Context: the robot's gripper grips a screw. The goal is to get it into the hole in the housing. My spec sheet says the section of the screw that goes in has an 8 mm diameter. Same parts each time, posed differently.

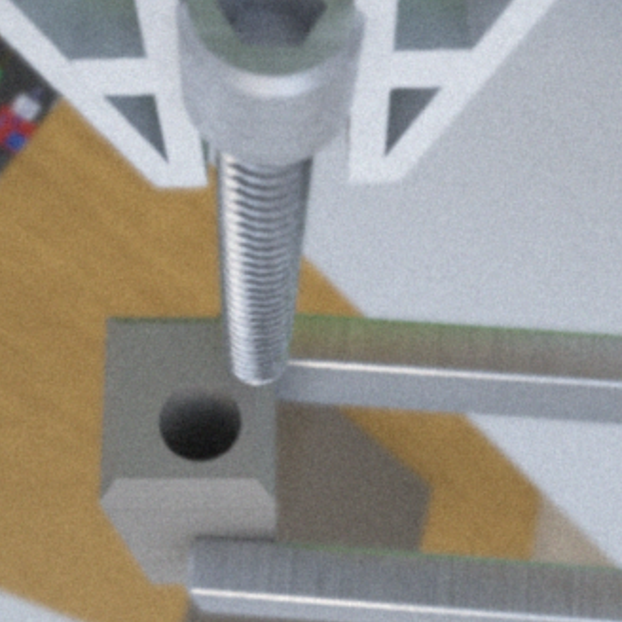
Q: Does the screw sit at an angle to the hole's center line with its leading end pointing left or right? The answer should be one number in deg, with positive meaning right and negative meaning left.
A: -3
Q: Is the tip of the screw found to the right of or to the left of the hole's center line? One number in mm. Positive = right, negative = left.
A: 7.4
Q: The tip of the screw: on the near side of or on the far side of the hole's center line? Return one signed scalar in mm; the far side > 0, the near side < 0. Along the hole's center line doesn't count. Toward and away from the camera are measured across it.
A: 7.4
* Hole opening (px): (200, 422)
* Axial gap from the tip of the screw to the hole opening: 0.3 mm

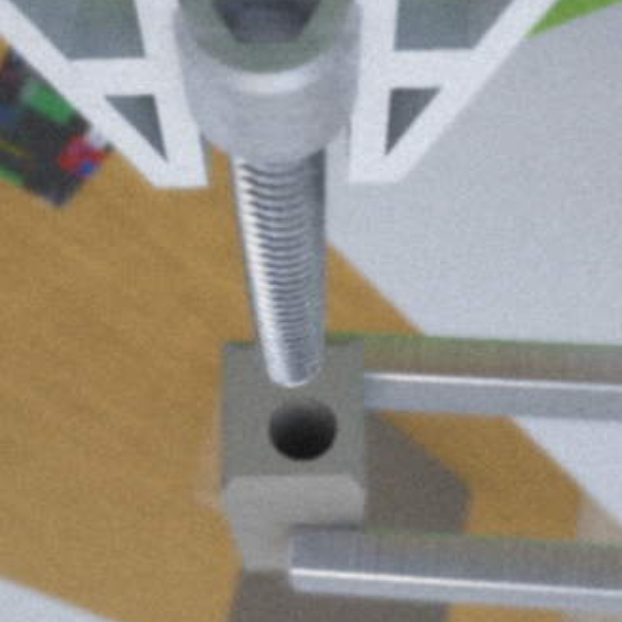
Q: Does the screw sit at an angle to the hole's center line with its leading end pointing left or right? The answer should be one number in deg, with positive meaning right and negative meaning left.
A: 0
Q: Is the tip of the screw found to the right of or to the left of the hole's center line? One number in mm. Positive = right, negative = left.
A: -1.0
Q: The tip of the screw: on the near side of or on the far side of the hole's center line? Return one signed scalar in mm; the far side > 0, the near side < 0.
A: 0.9
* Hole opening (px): (302, 428)
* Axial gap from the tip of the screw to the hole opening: 20.8 mm

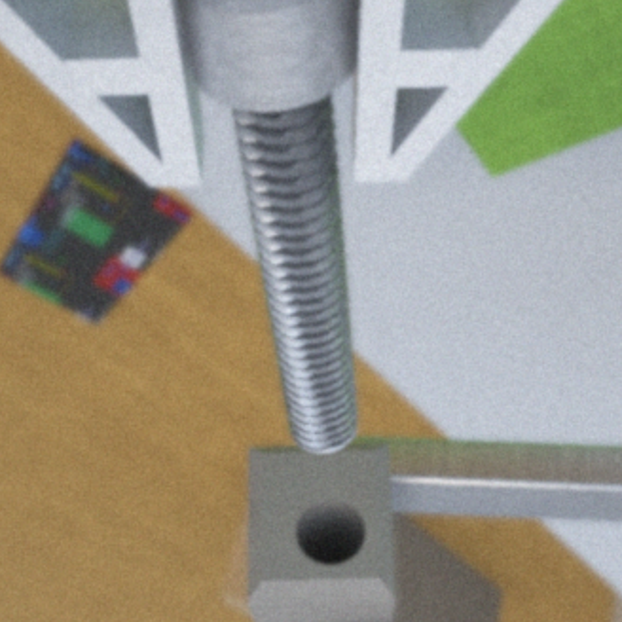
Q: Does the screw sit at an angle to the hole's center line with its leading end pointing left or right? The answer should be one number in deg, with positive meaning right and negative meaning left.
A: 2
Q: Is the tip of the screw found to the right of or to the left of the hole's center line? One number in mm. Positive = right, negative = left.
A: 0.0
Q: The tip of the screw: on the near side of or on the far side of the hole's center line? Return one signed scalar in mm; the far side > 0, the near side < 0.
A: 2.7
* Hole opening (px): (330, 532)
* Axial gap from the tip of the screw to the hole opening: 25.7 mm
